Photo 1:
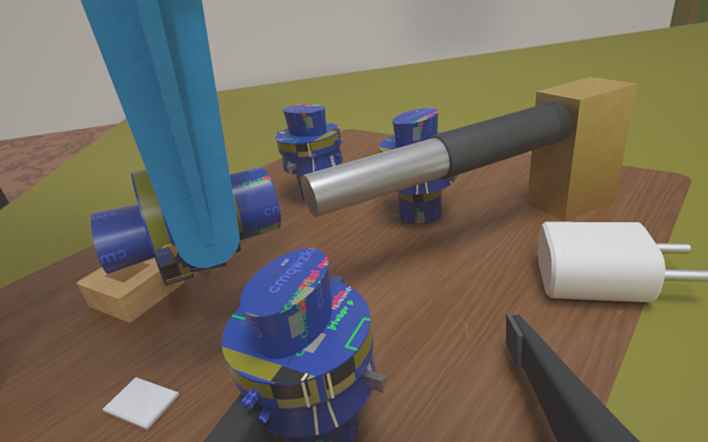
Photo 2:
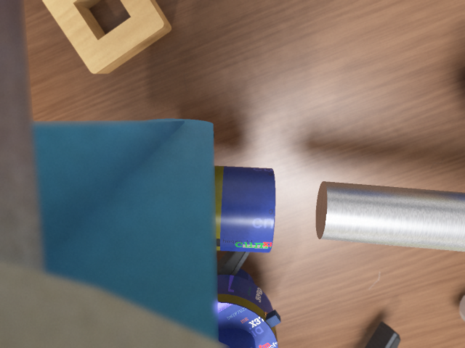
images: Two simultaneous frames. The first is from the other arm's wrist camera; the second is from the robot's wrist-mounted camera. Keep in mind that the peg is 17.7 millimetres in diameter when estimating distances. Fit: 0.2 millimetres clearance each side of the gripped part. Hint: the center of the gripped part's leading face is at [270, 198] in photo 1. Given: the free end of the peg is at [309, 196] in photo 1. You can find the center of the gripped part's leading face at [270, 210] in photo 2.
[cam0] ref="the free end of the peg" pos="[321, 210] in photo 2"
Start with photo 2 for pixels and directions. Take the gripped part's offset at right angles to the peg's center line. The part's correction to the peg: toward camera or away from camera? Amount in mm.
Away from camera, 4 mm.
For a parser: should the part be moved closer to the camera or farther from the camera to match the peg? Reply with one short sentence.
It should be moved farther from the camera.
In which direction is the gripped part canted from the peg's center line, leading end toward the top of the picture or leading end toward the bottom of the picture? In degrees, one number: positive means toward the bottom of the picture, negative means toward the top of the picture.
-2.1
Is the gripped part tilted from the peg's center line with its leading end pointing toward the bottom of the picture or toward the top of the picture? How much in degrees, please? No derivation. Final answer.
2.1 degrees up
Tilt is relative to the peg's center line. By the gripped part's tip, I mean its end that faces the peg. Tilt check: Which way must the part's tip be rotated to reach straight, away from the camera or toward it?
The tip must be rotated 2.0° toward the camera.
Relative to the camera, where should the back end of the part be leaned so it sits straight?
Away from the camera
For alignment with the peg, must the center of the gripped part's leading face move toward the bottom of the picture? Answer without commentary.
no
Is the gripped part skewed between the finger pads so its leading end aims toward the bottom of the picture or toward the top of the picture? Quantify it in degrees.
0.0 degrees
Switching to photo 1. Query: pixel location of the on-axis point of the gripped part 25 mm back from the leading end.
[204, 215]
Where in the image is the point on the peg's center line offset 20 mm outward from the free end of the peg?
[261, 211]
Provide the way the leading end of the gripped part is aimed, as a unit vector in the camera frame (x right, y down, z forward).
[0.89, -0.27, 0.37]
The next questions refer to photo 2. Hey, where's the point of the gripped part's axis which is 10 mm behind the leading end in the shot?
[237, 208]
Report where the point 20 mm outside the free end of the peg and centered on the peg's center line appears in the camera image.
[255, 204]
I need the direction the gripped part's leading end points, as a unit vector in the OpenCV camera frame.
[1.00, 0.05, 0.00]
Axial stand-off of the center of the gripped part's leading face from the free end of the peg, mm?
16 mm
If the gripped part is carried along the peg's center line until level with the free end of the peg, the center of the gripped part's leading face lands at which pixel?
[323, 214]
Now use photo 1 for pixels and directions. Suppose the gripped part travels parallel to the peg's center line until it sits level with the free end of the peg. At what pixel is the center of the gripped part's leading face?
[307, 187]
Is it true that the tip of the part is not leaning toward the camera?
Yes
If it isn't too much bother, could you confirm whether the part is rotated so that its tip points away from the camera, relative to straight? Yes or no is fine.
Yes
